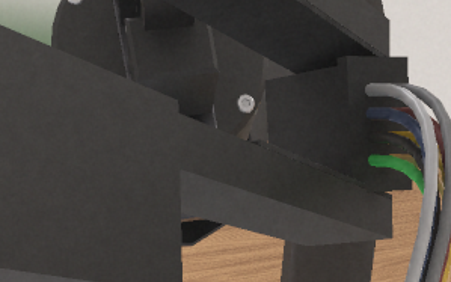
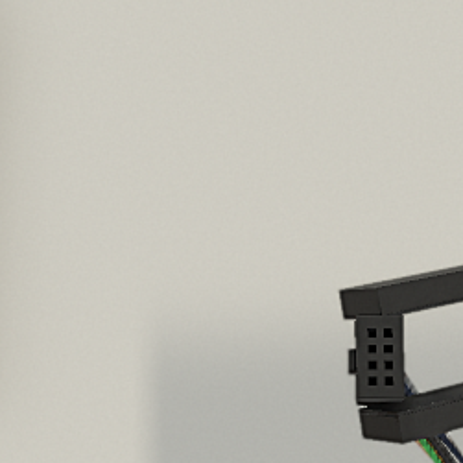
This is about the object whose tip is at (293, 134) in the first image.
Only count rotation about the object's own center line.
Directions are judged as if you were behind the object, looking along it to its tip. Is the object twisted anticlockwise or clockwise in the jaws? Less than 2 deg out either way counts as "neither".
Anticlockwise

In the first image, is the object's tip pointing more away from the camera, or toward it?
Away

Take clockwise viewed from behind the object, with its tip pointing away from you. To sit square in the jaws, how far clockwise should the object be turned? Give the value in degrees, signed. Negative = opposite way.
+9

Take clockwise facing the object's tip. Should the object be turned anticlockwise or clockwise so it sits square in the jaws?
Anticlockwise
